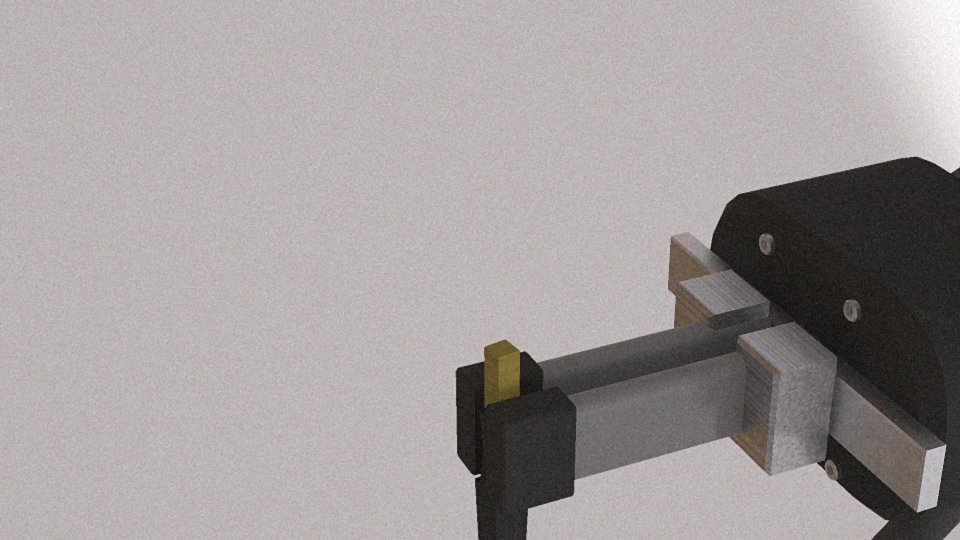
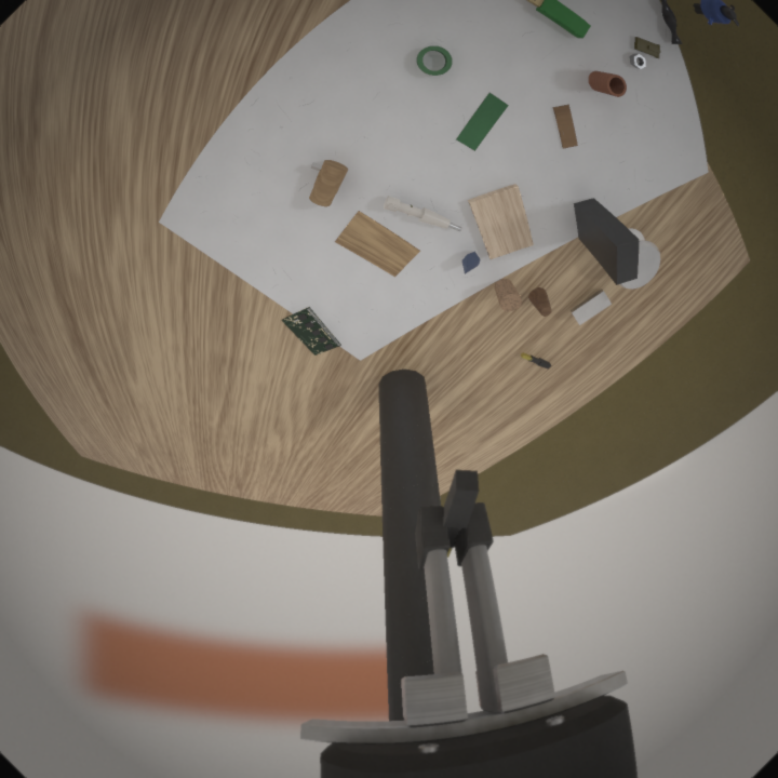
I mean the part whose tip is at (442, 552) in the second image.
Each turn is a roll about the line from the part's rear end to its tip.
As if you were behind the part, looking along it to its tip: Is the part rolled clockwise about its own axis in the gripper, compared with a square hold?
Yes

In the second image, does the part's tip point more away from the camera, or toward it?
Away
